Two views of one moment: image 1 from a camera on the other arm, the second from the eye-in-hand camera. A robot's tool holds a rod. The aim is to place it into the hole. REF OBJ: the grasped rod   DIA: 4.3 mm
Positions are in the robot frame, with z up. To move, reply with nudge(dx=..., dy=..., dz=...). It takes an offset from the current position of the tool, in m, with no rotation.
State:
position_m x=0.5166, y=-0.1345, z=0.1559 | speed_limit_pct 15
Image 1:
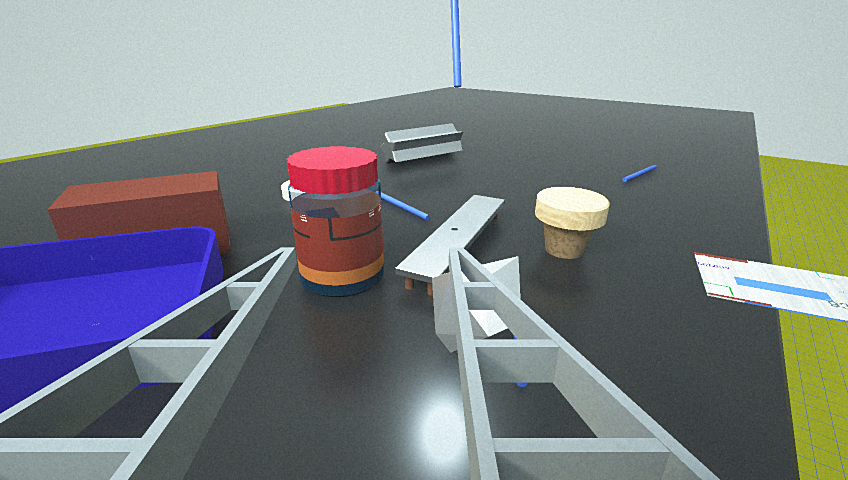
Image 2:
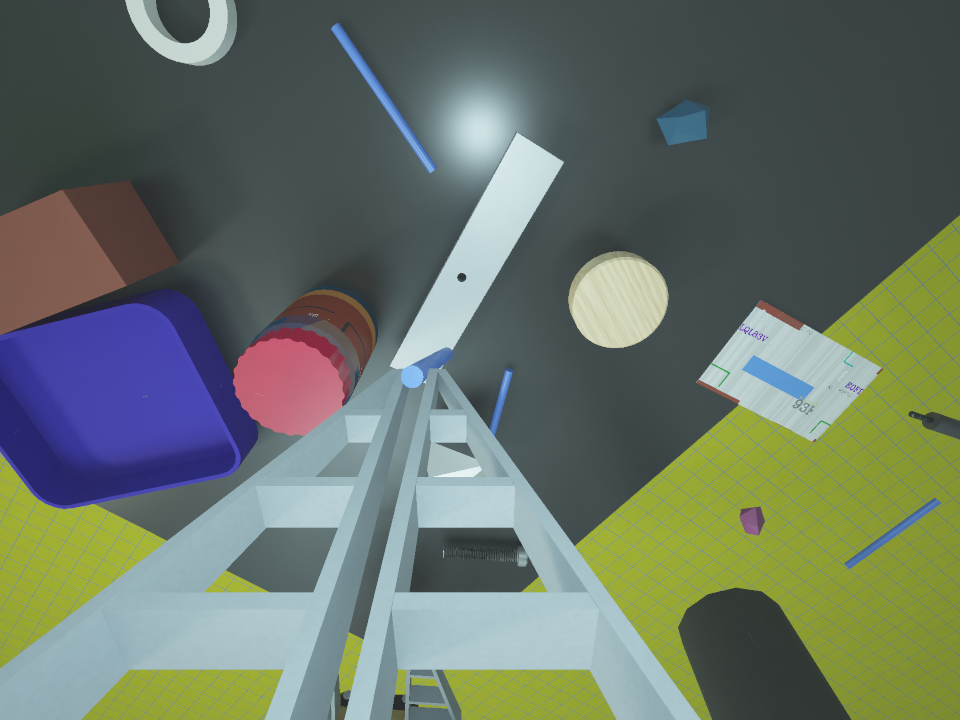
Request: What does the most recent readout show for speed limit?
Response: 15%
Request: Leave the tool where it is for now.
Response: nudge(dx=0.0000, dy=0.0000, dz=0.0000)
